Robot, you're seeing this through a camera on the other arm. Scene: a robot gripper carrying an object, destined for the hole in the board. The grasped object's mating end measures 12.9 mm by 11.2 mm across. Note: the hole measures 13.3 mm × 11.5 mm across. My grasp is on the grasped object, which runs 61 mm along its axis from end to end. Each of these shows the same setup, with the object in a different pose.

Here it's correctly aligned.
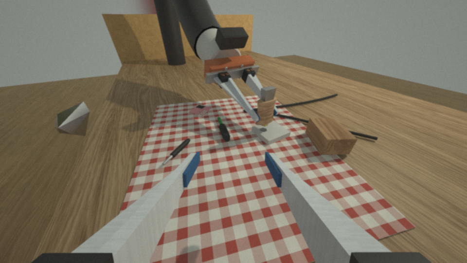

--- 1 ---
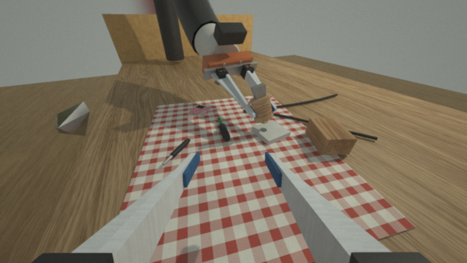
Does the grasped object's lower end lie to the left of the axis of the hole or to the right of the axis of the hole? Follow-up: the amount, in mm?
0.3 mm right
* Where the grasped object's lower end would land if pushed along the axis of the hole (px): [263, 128]

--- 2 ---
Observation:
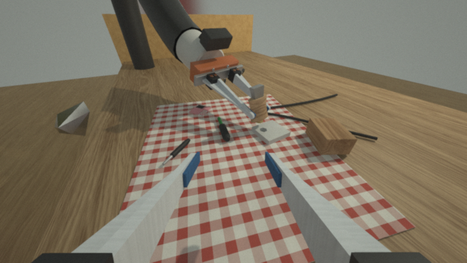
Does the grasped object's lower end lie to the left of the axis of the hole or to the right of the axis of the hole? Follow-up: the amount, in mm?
7.7 mm left
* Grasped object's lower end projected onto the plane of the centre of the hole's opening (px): [259, 126]

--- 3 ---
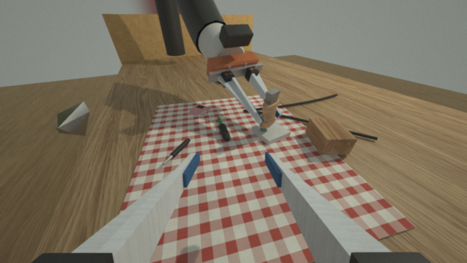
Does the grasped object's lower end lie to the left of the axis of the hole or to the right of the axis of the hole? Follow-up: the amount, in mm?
4.6 mm right
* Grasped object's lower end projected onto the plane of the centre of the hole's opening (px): [266, 129]

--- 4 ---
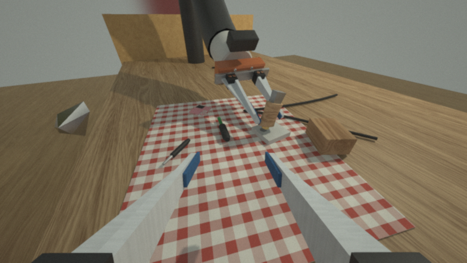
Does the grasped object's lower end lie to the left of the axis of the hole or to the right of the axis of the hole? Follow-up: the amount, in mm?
2.0 mm right
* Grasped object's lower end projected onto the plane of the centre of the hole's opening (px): [264, 131]

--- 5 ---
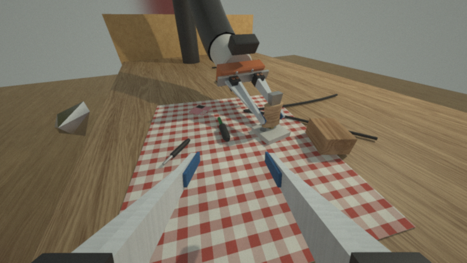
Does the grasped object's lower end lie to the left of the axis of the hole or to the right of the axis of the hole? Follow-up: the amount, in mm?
10.9 mm right
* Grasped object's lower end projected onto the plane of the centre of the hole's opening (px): [270, 127]

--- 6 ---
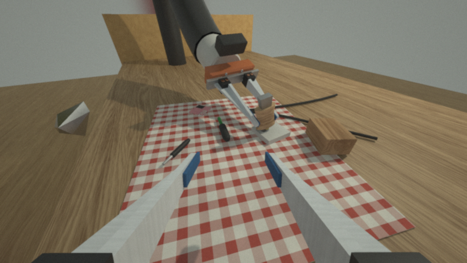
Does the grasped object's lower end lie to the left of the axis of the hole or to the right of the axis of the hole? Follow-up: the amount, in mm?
3.3 mm right
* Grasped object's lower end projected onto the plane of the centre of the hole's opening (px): [265, 129]

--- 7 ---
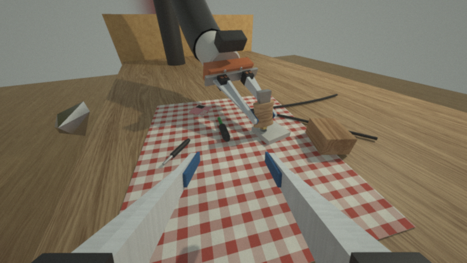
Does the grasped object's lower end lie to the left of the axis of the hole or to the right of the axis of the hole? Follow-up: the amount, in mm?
0.2 mm left
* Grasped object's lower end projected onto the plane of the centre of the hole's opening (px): [263, 130]
